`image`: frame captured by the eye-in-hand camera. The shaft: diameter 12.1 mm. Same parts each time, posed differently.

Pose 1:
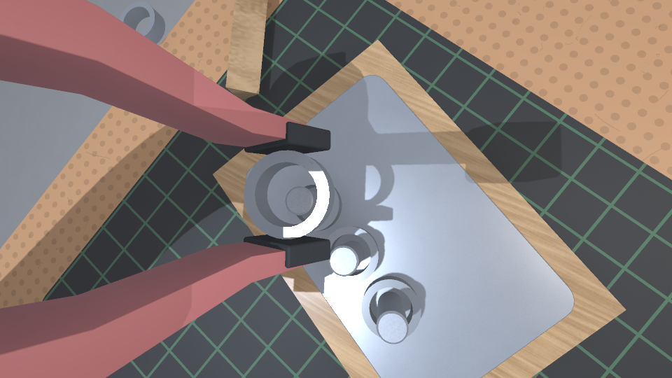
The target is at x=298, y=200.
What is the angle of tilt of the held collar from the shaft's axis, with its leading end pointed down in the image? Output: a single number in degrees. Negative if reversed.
-5
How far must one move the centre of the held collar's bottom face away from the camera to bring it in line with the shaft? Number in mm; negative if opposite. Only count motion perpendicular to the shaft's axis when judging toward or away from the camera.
5.5
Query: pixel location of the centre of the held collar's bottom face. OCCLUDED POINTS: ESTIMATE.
x=295, y=194
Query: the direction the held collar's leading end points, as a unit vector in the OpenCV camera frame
[0.16, 0.02, 0.99]

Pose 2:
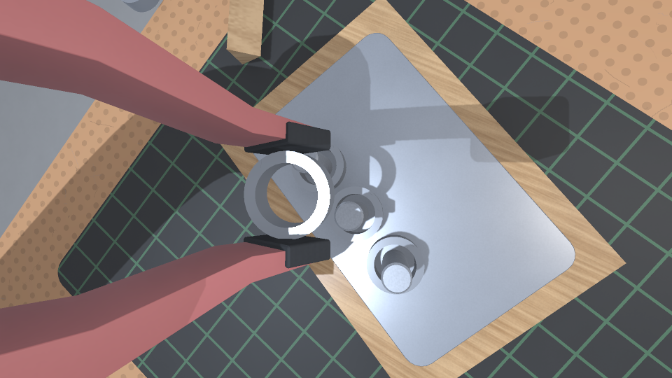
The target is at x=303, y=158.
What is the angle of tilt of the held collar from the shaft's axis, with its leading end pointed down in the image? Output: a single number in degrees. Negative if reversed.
-5
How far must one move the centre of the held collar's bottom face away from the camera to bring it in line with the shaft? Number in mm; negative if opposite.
8.7
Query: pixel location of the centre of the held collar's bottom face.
x=295, y=193
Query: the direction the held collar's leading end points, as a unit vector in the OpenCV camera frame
[0.14, -0.05, 0.99]

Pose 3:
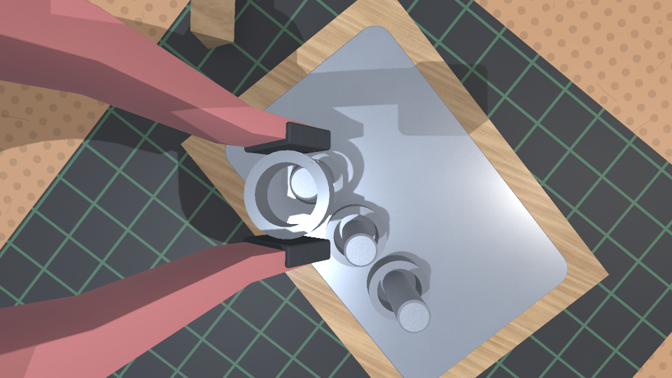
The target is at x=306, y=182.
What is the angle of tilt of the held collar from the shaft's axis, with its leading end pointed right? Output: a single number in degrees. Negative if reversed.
9
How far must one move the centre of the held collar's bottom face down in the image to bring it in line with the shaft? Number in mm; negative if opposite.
-3.9
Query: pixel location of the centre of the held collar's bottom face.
x=295, y=194
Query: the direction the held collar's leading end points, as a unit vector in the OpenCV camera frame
[0.16, 0.02, 0.99]

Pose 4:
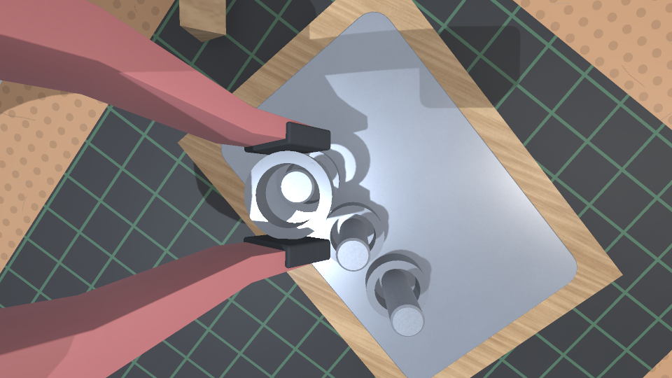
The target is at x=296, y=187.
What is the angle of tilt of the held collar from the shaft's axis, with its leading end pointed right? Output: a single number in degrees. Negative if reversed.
2
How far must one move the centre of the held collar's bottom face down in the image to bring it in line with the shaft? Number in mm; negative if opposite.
-1.9
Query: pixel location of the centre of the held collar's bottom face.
x=294, y=193
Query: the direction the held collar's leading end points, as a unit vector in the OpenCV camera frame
[0.08, -0.05, 1.00]

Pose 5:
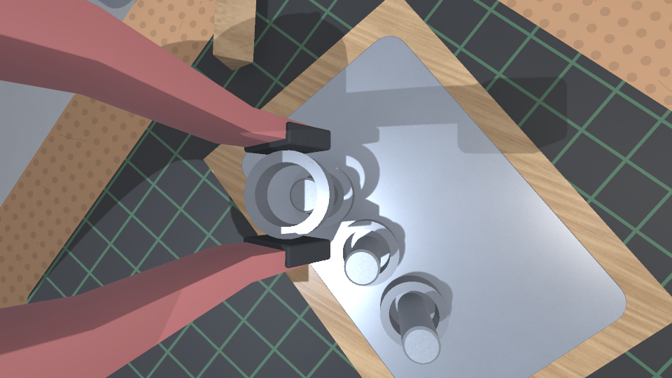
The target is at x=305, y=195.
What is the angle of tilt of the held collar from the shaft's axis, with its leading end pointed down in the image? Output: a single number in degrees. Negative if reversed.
0
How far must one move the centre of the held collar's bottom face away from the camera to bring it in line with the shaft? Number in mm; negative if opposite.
-3.0
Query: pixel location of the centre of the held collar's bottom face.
x=295, y=194
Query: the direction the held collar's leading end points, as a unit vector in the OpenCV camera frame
[0.16, 0.02, 0.99]

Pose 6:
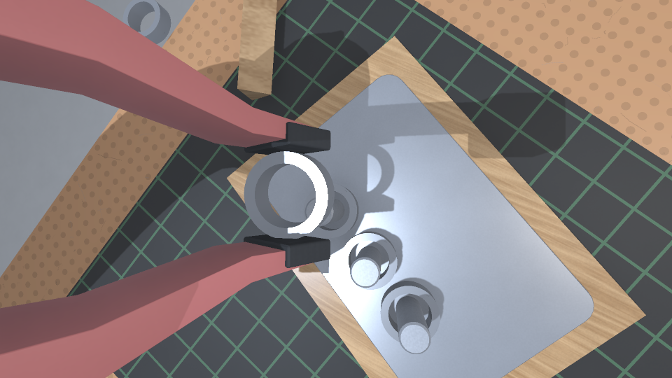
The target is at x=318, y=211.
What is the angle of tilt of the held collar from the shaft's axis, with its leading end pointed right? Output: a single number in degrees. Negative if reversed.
2
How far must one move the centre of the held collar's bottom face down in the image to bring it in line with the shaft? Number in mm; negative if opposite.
6.7
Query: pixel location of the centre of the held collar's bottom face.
x=295, y=193
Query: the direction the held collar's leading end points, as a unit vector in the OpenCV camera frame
[0.20, -0.07, 0.98]

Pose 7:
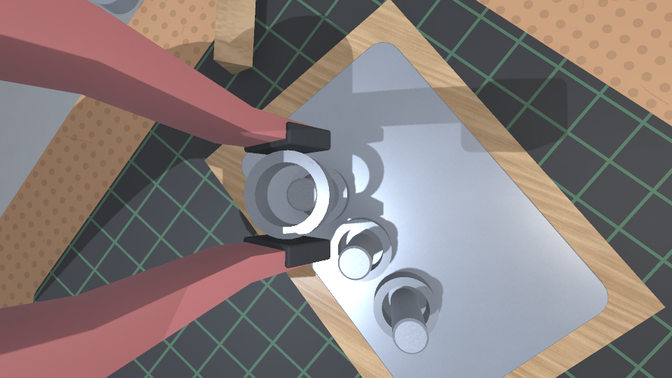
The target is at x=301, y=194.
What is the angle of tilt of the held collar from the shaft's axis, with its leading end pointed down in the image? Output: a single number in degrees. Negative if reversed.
0
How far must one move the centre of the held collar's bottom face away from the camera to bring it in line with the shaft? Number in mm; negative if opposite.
0.0
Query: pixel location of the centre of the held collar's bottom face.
x=295, y=194
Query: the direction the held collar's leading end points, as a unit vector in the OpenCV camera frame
[0.16, 0.02, 0.99]

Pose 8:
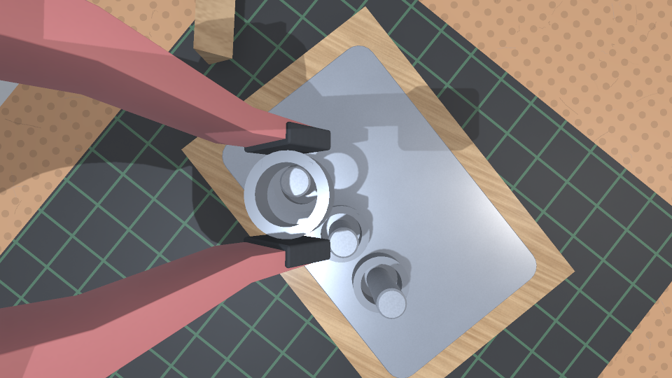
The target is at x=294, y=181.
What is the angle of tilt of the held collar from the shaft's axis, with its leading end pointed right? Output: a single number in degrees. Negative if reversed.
10
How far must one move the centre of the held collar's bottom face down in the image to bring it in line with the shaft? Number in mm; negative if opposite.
-4.9
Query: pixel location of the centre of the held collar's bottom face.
x=295, y=194
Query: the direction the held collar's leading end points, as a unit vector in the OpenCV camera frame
[0.16, 0.02, 0.99]
